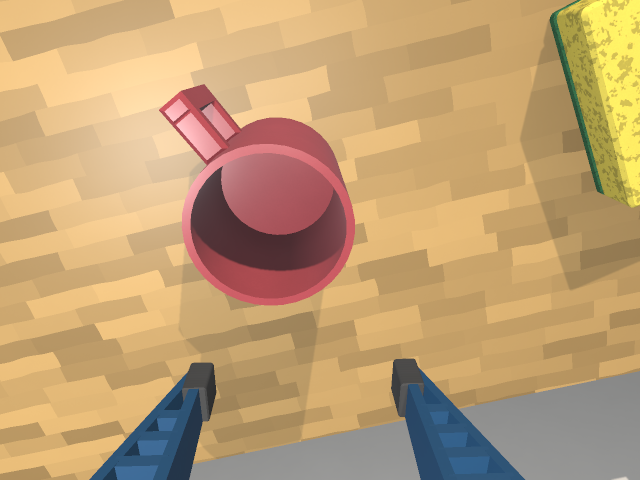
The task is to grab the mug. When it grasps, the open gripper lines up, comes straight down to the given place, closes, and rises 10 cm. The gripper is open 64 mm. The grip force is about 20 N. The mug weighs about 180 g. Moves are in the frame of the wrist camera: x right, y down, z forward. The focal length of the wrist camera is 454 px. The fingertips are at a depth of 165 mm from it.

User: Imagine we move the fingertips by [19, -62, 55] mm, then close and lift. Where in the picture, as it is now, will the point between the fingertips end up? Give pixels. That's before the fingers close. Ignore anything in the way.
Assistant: [347, 214]

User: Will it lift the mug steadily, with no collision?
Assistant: Yes.

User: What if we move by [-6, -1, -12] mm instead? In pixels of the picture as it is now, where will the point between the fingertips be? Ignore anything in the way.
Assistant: [286, 383]

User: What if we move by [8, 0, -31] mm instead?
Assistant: [327, 407]
